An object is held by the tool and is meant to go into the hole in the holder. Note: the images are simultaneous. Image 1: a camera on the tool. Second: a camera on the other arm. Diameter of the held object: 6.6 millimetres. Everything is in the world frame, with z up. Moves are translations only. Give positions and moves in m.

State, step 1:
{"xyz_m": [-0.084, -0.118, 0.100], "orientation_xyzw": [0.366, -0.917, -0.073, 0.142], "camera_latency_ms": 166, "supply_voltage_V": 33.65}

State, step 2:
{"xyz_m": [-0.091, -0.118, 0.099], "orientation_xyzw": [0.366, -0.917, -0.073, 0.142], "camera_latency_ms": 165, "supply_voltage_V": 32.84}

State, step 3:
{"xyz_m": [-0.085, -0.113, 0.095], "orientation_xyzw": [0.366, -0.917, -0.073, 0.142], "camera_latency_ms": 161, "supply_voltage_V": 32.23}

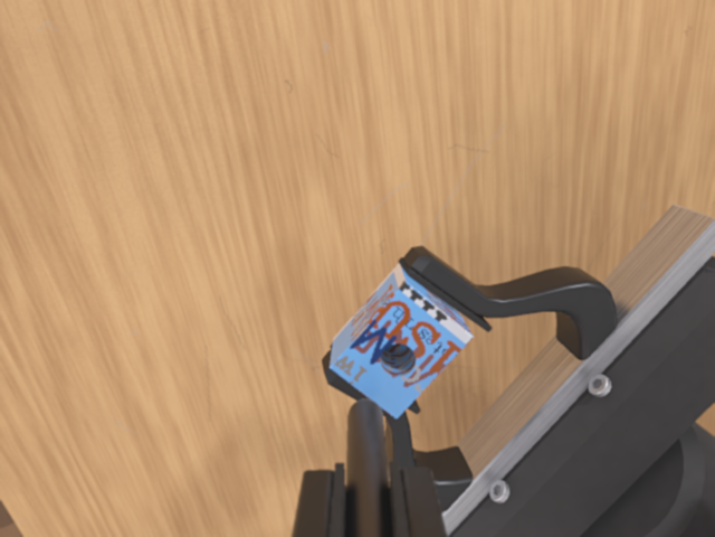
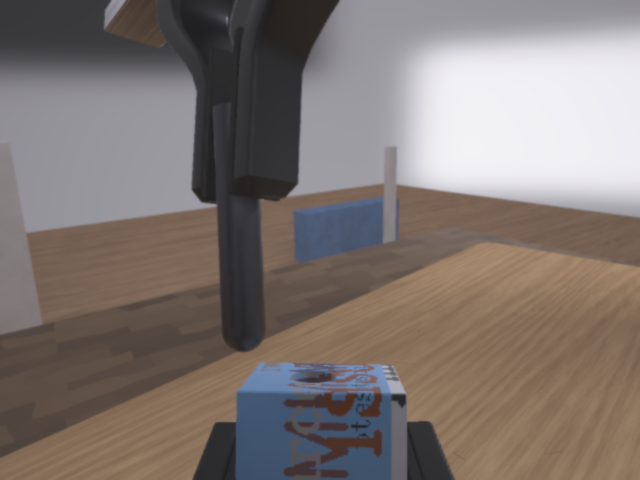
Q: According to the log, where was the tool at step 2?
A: [-0.091, -0.118, 0.099]
